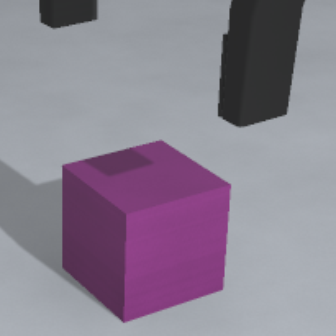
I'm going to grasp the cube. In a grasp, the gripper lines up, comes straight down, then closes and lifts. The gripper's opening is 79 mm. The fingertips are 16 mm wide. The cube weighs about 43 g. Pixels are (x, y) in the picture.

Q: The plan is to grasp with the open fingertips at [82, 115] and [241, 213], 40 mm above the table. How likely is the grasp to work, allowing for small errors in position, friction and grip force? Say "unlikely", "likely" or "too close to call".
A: unlikely
